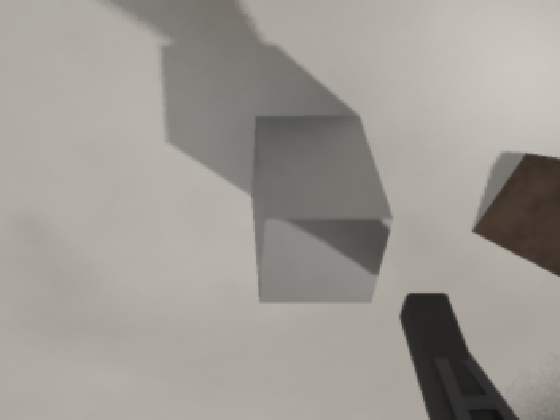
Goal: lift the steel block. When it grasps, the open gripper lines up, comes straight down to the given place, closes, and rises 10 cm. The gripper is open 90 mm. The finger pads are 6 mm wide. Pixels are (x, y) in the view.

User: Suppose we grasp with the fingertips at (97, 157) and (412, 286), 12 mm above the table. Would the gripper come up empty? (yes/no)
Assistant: yes
